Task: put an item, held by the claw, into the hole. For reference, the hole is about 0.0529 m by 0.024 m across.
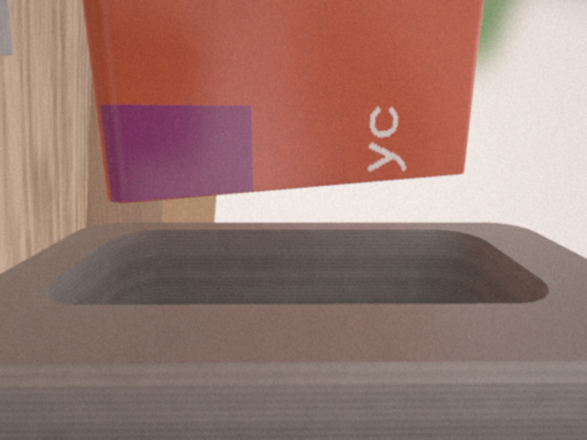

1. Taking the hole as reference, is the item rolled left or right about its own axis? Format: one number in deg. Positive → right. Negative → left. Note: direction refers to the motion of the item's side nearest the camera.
+24
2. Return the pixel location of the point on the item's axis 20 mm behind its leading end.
[296, 12]
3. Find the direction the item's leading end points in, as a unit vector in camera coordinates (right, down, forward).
[-0.01, 0.97, 0.26]
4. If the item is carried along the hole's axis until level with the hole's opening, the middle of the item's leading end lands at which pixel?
[296, 240]
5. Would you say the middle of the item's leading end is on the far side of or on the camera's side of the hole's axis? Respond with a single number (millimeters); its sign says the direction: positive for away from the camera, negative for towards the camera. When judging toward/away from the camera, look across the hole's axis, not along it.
+7
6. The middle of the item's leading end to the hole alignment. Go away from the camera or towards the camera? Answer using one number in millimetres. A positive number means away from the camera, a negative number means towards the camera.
-7
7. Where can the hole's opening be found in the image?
[299, 258]
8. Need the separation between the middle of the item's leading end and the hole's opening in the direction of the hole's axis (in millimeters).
9 mm
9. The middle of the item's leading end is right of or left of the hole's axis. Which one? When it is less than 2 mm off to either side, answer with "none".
none
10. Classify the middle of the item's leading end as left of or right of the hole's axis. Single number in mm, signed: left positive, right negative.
0
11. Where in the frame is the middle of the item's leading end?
[296, 175]
